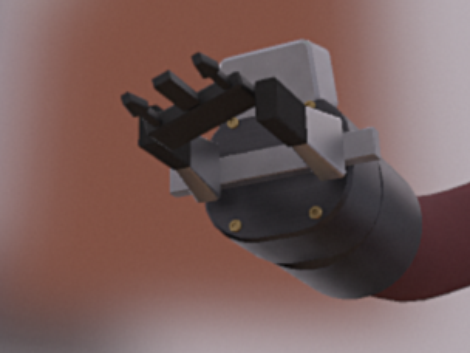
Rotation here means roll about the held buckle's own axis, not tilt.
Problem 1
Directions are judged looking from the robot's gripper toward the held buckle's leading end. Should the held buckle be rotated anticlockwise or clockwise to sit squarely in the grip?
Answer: Anticlockwise

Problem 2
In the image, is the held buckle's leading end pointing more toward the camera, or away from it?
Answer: Toward

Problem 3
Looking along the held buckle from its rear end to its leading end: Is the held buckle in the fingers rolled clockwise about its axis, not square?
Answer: Yes

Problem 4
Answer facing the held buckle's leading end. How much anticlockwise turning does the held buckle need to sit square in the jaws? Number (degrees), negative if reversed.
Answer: -17

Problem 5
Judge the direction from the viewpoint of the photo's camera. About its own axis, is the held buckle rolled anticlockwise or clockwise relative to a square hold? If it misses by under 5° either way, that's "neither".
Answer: Anticlockwise
